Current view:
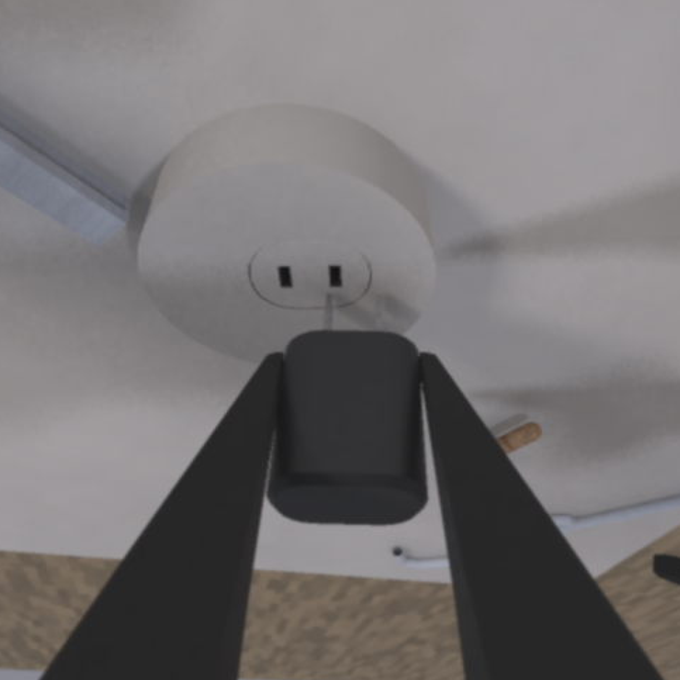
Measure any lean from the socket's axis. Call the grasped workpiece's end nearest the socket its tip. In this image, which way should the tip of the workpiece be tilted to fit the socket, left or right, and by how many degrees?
Left, 2 degrees

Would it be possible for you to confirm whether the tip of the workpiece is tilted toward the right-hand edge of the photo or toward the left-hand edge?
It is tilted toward the right-hand edge.

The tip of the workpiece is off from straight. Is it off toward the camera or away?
away

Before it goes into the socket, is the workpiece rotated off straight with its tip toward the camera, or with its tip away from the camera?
It's rotated with its tip away from the camera.

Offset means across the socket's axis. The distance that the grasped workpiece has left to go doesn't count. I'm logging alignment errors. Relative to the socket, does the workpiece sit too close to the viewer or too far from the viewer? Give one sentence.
It sits too far from the viewer.

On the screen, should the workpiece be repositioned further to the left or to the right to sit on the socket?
It should be repositioned further to the left.

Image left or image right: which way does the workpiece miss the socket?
Image right

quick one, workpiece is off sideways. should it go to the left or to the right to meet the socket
to the left
